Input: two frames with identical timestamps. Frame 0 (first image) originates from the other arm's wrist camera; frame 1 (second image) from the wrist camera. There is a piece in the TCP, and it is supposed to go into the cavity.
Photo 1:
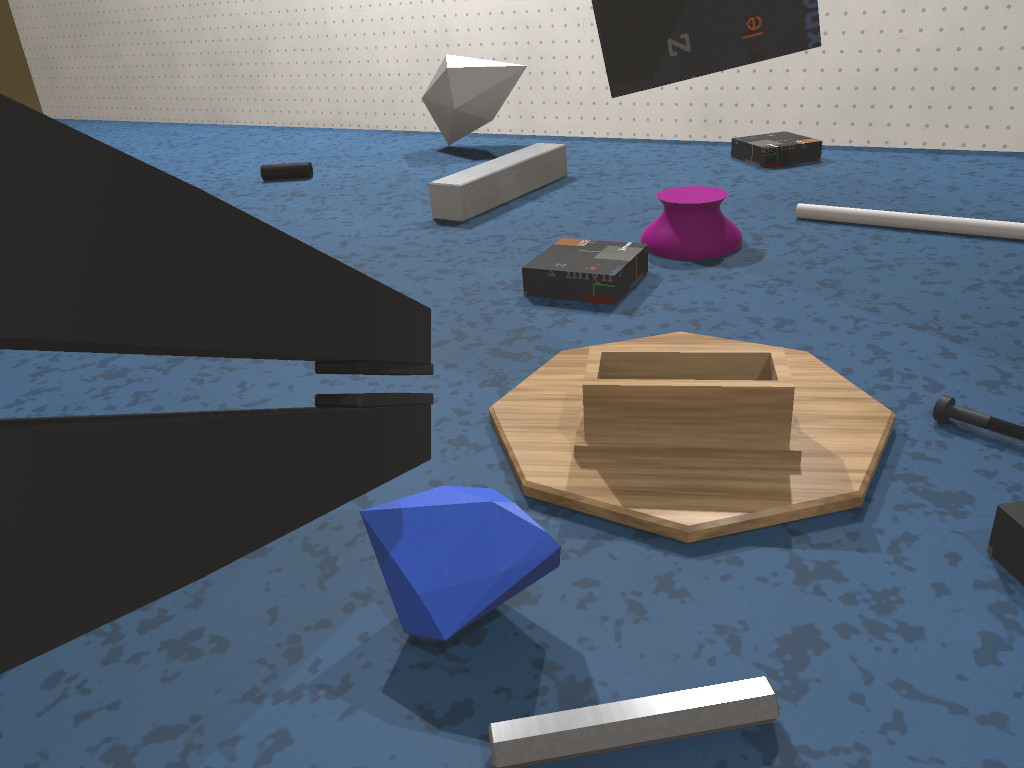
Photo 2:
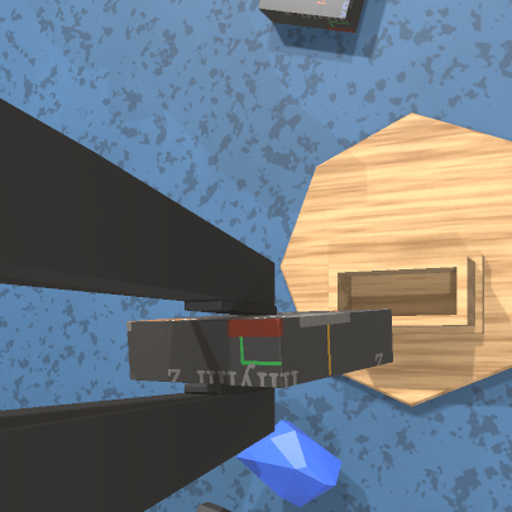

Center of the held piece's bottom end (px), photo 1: [711, 66]
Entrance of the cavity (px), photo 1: [685, 365]
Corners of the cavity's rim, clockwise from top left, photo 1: [601, 352], [770, 352], [778, 380], [597, 378]
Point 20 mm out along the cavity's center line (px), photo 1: [687, 270]
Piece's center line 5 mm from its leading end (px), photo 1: [706, 33]
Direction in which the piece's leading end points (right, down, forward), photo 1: [0.27, 0.84, 0.48]
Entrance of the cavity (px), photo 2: [394, 292]
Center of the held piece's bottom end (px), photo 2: [320, 335]
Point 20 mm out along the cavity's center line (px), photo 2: [371, 286]
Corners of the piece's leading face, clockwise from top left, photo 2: [256, 312], [391, 309], [393, 362], [258, 358]
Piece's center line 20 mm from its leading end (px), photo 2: [253, 344]
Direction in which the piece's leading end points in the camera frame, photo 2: [0.54, -0.09, 0.84]
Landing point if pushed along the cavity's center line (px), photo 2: [403, 339]
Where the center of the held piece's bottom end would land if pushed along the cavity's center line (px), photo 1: [700, 395]

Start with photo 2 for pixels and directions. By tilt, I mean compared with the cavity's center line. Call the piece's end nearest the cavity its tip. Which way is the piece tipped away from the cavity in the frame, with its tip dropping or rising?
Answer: rising

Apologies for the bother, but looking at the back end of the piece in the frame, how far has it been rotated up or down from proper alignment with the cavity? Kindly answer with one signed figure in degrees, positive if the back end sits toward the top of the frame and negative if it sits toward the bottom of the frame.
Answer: -7°

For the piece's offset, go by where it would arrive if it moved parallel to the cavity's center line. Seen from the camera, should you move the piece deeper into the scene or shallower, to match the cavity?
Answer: Deeper

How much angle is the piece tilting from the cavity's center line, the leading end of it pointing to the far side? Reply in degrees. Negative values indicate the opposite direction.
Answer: -10

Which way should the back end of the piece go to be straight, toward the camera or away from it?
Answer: Toward the camera, by 10°.

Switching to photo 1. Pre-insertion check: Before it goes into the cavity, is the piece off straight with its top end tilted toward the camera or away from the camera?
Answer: Its top end is tilted 6° toward the camera.

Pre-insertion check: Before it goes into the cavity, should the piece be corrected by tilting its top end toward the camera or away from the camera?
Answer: Its top end should be tilted 6° away from the camera.
